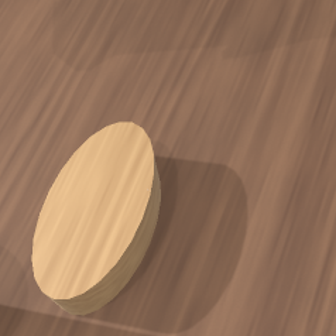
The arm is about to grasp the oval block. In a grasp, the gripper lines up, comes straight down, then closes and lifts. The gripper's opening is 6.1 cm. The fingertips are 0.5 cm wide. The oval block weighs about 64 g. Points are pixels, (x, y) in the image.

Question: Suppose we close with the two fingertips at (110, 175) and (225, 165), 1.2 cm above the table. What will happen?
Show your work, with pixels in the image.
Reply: Way in: a finger hits the oval block at (102, 161).
Answer: A finger hits the oval block on the way in.
